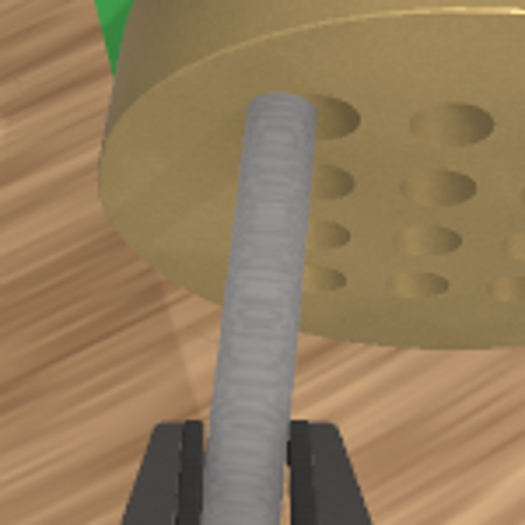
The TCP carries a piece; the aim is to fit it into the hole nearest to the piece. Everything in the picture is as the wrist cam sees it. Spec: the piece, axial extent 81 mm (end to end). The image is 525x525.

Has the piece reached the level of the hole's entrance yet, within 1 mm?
Yes

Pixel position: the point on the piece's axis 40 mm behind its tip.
(248, 437)

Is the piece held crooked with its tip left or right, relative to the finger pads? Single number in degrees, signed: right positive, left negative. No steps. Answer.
6

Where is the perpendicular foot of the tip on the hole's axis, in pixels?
(317, 119)

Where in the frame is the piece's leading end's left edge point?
(247, 108)

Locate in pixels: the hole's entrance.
(317, 118)

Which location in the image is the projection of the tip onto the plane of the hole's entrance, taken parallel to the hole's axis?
(282, 110)

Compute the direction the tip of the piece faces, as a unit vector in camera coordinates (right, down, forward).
[0.10, -0.81, 0.58]

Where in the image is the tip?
(282, 111)

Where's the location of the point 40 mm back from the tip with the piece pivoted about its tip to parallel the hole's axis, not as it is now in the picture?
(250, 437)
